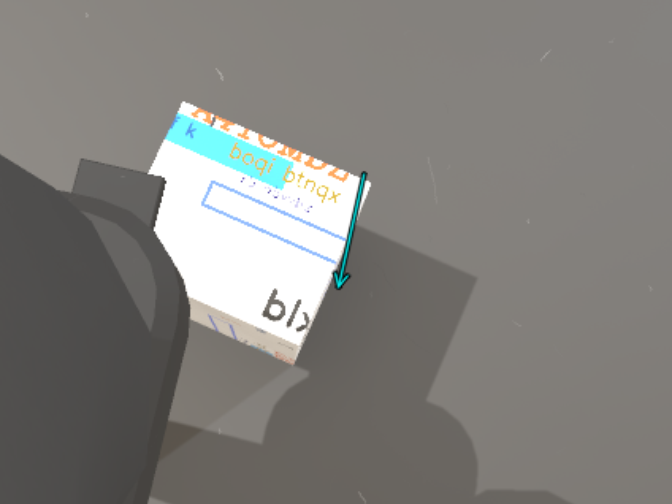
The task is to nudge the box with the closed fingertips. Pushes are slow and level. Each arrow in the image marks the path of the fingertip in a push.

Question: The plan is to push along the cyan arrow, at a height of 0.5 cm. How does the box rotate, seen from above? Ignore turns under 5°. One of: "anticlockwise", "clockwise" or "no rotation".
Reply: clockwise
